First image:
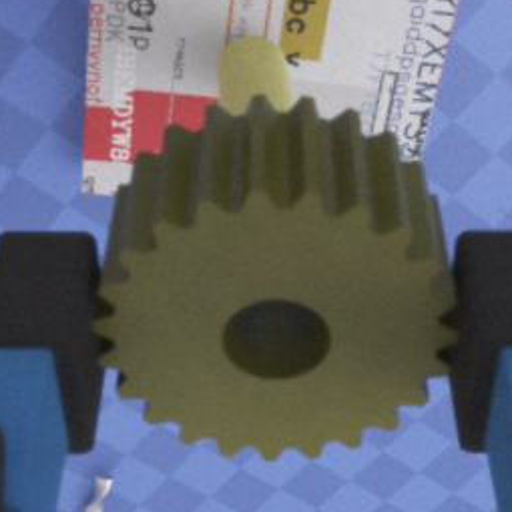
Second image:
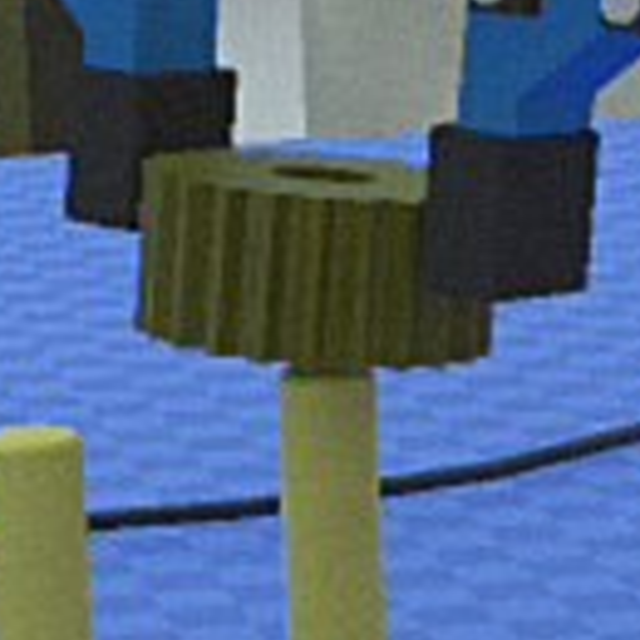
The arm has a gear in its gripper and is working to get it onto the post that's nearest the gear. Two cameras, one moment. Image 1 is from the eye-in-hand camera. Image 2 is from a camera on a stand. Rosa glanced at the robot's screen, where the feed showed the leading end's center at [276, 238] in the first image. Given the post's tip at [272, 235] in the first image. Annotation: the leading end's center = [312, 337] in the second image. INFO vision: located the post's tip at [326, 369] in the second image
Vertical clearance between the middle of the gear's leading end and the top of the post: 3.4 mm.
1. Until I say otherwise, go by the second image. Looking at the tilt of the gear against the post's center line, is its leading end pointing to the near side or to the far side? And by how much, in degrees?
Near side, 1 degree
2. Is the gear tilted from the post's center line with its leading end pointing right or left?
Left
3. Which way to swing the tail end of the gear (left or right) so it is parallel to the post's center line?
Left
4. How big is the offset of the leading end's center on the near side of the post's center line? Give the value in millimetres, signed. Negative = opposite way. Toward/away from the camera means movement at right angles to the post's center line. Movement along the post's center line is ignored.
+1
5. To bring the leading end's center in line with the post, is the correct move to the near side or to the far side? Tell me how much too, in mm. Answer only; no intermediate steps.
Far side, 1 mm
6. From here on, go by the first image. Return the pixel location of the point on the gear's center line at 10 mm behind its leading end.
[276, 300]
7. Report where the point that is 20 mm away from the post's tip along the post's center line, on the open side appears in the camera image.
[285, 348]
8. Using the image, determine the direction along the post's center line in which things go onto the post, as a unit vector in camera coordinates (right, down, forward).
[-0.07, -0.61, 0.79]
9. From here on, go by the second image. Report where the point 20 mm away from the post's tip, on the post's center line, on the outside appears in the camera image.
[319, 166]
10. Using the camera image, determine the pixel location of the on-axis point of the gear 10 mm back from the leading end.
[319, 235]
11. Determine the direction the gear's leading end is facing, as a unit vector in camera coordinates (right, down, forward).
[-0.08, 0.98, 0.18]
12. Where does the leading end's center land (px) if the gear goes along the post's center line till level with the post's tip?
[313, 372]
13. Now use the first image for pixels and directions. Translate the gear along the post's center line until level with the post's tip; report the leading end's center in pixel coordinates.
[273, 221]
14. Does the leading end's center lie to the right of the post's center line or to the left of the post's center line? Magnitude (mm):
0 mm
